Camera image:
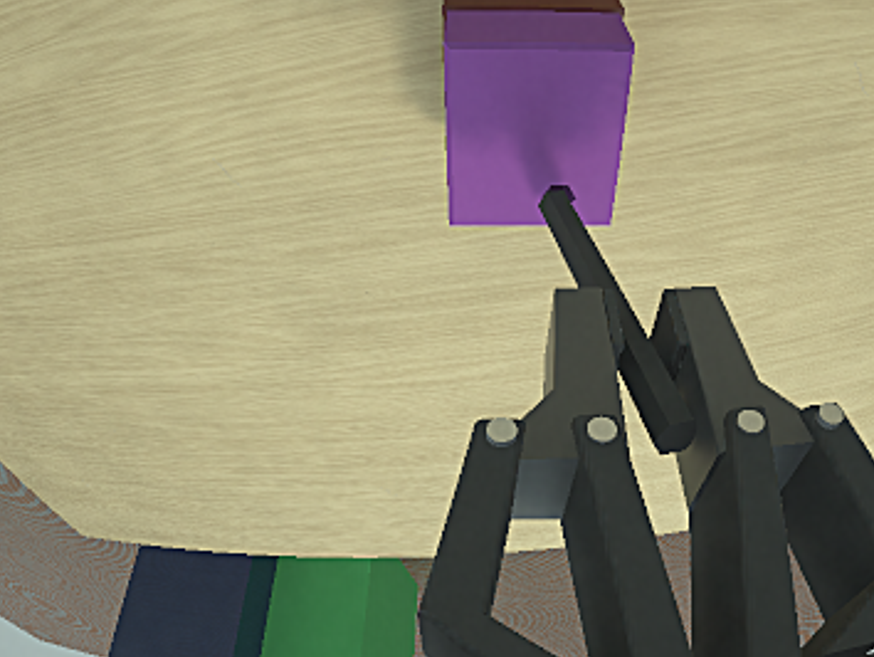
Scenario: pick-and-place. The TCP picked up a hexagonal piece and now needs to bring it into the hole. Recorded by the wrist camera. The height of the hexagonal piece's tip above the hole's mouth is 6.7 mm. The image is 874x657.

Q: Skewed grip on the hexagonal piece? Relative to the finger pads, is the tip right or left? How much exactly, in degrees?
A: Left, 9 deg
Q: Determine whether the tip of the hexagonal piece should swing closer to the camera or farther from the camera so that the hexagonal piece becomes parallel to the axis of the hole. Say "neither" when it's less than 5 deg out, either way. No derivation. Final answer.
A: Closer
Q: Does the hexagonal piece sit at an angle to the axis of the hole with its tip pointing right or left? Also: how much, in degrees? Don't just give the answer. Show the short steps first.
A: Tip at (554, 204)
50 mm back along its center line: (615, 318)
If it were straight, that would be at (573, 345)
The difference has a component of 44.5 px right
At about 4.74 px/mm, that's 44.5 / 4.74 = 9.4 mm
Its back end leans asin(9.4 / 50) = 11° that way, so its tip points left
Final answer: Left, 11 deg
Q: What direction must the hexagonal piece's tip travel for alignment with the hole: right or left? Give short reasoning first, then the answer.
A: Tip at (554, 204), hole at (558, 198)
Gap along the axis ≈ 6.7 mm
Pushed straight in, it lands at (552, 189)
Its miss has a component of 4.9 px left
Scale that way ≈ 3.58 px/mm
Offset = 4.9 / 3.58 = 1.4 mm
Final answer: Right
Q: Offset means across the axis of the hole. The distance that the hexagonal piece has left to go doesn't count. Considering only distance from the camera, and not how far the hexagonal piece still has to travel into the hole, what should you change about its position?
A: Move it farther from the camera
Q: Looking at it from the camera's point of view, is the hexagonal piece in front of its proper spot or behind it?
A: front
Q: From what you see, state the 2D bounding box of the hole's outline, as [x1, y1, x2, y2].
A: [542, 185, 575, 210]
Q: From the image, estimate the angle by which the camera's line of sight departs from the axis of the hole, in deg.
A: 37 deg
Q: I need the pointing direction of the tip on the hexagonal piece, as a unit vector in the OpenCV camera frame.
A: [-0.14, -0.44, 0.89]
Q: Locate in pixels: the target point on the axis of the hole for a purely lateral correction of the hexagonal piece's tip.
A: (560, 212)
